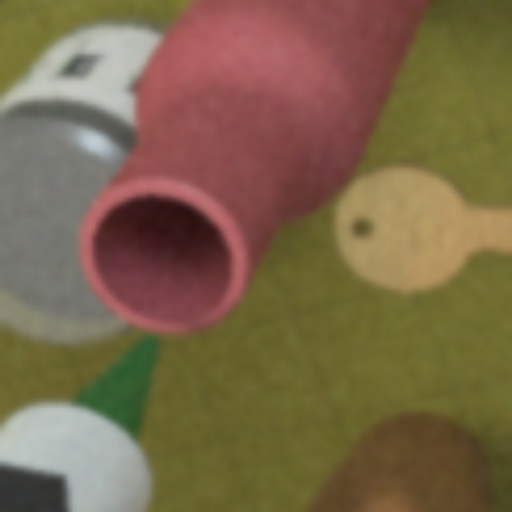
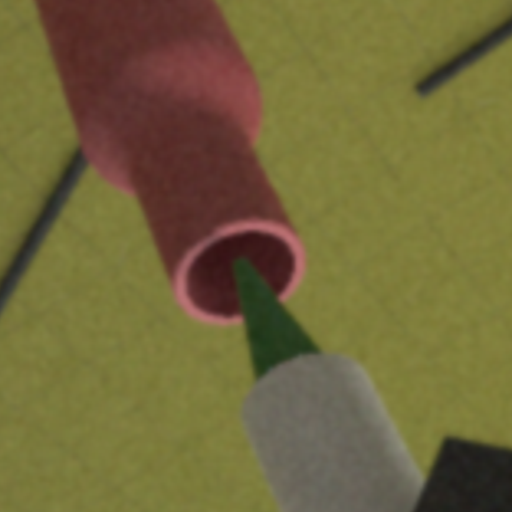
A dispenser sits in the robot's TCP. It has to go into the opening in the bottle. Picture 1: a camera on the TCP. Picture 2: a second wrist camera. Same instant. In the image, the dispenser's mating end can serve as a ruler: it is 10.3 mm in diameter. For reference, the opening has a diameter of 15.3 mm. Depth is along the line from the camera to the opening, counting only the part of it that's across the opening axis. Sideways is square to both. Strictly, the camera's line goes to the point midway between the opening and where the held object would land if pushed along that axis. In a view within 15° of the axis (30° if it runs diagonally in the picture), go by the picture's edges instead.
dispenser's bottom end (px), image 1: (152, 341)
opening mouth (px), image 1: (161, 259)
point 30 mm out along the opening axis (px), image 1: (64, 411)
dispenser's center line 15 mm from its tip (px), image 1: (105, 417)
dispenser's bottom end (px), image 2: (241, 264)
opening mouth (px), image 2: (240, 274)
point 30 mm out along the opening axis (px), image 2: (316, 436)
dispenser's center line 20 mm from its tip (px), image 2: (291, 372)
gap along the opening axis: 5 mm
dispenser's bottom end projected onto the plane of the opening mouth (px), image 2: (229, 238)
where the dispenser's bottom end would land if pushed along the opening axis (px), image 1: (167, 316)
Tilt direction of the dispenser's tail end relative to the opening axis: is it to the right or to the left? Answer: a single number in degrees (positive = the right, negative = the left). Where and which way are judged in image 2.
0
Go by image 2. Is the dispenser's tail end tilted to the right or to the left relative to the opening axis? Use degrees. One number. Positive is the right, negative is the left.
0
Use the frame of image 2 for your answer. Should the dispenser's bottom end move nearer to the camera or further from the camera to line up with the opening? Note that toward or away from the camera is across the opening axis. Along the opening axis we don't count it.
further
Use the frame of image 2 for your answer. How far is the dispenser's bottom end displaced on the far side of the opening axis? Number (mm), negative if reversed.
-7
